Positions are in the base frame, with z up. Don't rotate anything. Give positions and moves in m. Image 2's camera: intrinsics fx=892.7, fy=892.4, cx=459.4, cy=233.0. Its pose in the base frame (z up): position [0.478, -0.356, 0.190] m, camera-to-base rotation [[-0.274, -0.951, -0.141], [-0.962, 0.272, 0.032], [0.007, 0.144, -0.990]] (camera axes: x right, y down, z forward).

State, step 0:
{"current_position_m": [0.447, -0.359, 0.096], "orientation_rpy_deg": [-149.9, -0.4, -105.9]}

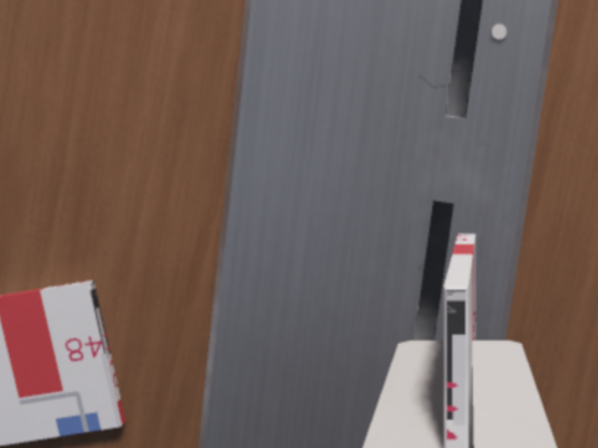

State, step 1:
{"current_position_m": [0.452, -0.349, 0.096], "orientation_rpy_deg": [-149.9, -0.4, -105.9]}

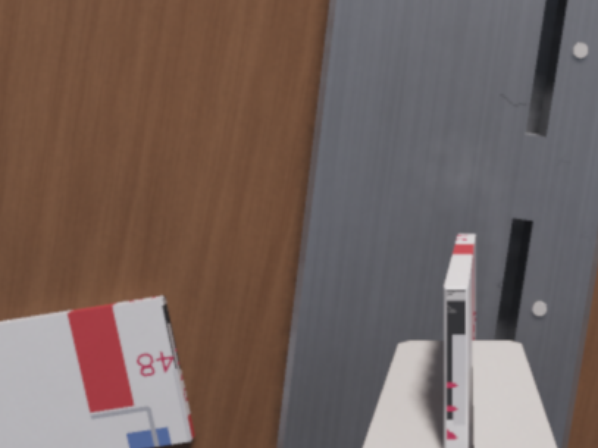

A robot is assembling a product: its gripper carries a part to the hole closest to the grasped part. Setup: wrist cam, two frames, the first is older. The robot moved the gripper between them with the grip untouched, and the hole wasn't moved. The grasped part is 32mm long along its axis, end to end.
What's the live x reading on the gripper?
0.452 m
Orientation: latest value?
[-149.9, -0.4, -105.9]
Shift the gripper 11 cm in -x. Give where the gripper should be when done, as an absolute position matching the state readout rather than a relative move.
[0.342, -0.349, 0.096]
